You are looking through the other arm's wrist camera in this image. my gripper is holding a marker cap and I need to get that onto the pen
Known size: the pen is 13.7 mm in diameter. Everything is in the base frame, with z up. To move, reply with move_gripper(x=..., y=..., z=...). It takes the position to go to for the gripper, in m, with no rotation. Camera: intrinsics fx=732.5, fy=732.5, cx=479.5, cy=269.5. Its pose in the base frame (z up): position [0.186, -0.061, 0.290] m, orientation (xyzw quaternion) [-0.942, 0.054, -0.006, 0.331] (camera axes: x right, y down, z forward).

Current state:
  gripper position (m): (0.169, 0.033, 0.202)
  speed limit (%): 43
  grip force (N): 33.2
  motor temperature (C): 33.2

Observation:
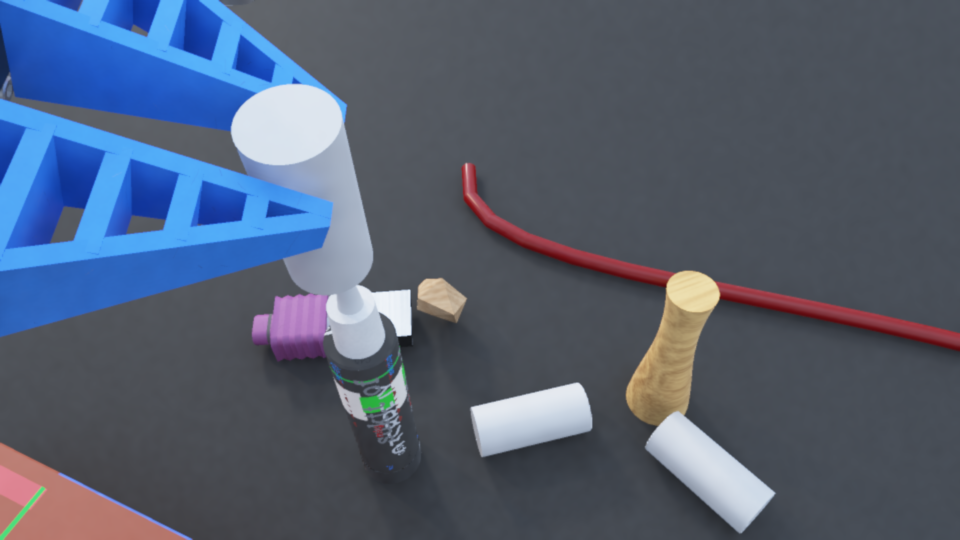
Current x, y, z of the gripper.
(0.169, 0.033, 0.202)
